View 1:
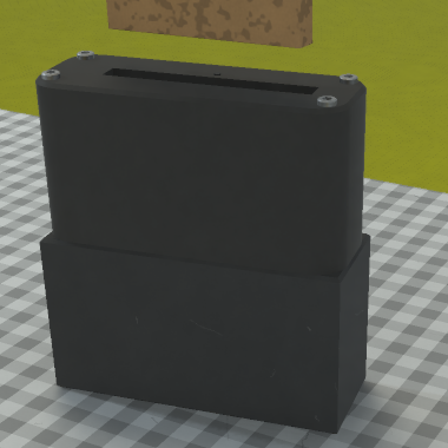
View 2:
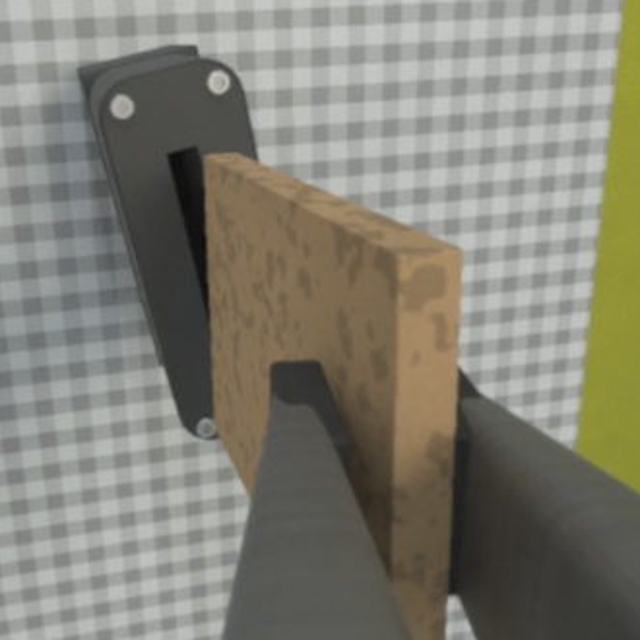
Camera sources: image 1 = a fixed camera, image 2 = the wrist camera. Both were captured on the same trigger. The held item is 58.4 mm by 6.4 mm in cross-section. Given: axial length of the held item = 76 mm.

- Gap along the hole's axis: 11.8 mm
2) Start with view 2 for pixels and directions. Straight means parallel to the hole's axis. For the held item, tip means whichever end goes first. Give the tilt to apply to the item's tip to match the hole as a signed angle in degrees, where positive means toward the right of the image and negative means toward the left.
+2°
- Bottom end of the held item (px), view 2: (224, 295)
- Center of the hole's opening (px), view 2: (212, 276)
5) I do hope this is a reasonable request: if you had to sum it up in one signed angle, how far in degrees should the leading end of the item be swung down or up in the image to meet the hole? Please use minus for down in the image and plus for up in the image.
+2°
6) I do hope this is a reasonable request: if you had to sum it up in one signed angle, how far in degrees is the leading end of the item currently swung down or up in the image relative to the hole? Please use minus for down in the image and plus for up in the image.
-2°
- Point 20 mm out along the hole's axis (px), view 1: (206, 3)
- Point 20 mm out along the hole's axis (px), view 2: (234, 310)
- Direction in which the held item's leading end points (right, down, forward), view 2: [-0.22, -0.20, 0.95]
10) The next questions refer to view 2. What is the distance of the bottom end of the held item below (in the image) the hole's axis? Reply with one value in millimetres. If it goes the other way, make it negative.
0.0
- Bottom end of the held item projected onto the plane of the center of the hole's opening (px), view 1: (209, 80)
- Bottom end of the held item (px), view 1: (207, 36)
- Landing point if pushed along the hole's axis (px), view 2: (212, 276)
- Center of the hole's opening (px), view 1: (208, 80)
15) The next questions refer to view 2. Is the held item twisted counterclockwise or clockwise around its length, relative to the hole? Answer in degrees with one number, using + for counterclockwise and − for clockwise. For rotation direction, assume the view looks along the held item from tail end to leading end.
-11
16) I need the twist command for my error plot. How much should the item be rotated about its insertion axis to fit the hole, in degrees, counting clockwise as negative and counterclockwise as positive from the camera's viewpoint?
11°
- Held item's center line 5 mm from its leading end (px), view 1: (206, 16)
